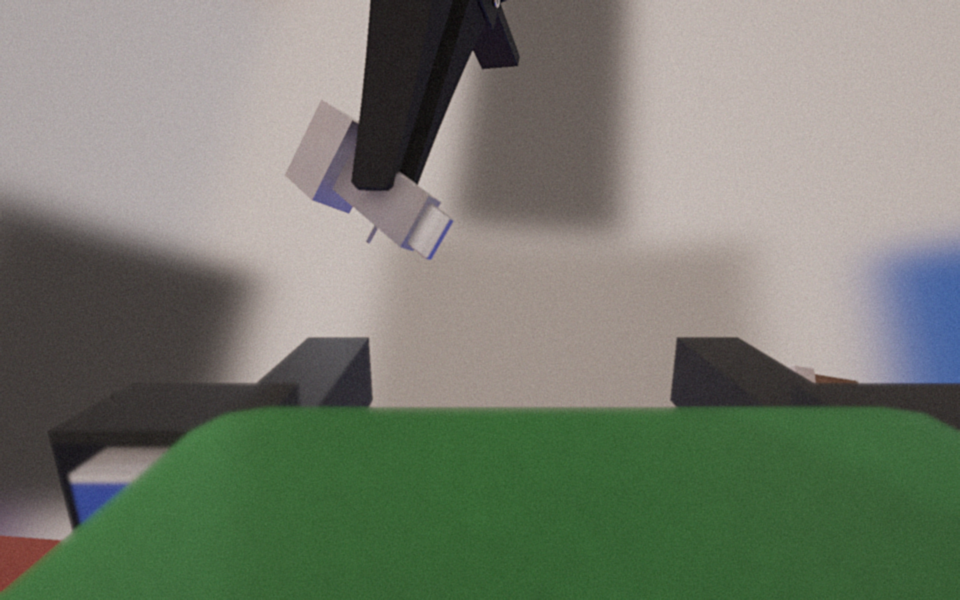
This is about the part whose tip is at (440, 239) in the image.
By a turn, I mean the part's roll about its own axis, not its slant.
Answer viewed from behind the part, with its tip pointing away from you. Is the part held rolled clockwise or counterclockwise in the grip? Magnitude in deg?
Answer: Clockwise, 13 degrees
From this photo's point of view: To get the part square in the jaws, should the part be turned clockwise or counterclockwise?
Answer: Clockwise
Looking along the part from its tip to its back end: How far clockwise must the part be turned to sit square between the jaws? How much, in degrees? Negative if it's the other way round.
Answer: 13
